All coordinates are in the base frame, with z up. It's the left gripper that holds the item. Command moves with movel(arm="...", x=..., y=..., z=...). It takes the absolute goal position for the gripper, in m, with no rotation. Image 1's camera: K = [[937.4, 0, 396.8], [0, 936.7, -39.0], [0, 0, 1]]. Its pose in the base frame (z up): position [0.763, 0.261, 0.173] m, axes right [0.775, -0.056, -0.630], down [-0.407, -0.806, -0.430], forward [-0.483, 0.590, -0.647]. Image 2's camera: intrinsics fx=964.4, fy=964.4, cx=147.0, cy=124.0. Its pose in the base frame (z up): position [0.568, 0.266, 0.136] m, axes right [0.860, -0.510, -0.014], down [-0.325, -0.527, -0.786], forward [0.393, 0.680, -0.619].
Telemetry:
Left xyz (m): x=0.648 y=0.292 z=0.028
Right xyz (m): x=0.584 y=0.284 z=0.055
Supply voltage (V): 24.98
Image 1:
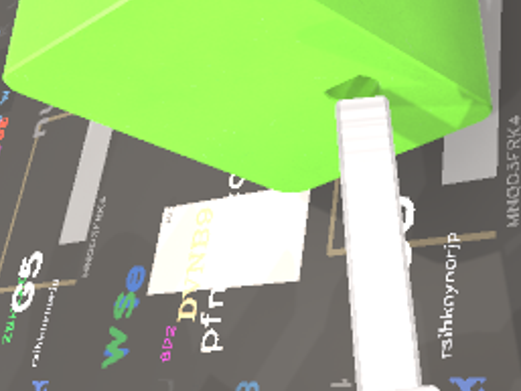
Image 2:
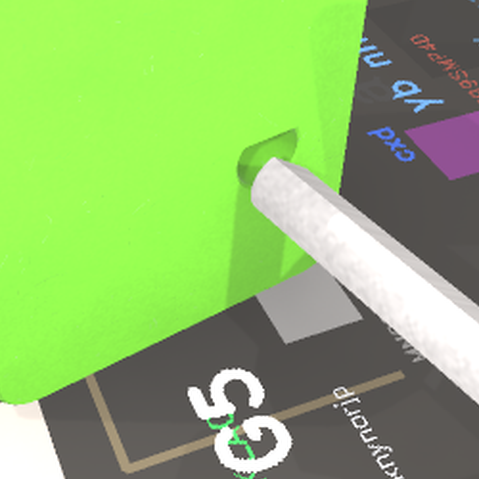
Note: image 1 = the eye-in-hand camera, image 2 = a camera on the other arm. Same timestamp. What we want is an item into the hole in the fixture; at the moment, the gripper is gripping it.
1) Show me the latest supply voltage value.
24.98 V
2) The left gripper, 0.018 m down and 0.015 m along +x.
movel(arm="left", x=0.663, y=0.292, z=0.010)
